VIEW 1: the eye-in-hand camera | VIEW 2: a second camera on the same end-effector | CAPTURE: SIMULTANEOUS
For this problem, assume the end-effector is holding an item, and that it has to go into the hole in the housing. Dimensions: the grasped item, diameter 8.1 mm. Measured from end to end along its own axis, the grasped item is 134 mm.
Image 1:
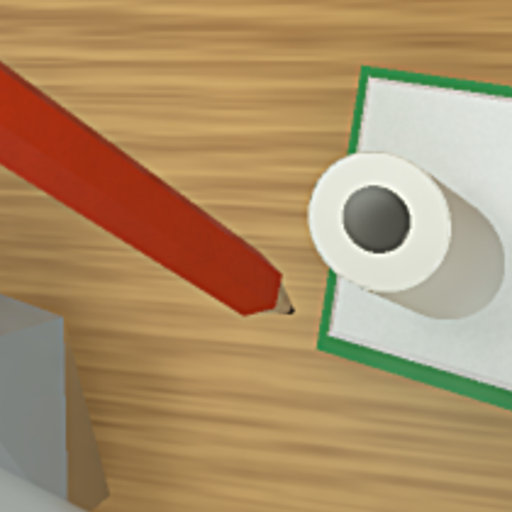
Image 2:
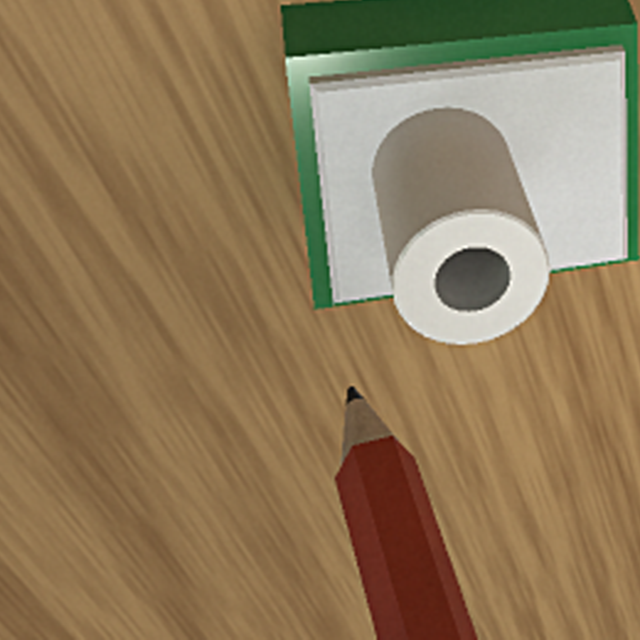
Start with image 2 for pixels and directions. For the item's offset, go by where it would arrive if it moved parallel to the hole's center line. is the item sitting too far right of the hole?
no

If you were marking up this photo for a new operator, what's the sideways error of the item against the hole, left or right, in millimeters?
Left, 15.9 mm

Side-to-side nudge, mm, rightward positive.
15.9 mm

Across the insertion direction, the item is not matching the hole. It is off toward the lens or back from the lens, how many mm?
Toward the lens, 3.2 mm.

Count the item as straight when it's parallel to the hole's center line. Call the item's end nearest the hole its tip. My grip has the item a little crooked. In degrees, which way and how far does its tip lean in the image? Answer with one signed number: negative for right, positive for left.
6°

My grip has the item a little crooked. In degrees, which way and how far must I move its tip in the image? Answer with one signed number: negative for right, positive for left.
-6°

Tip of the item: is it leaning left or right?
Left.
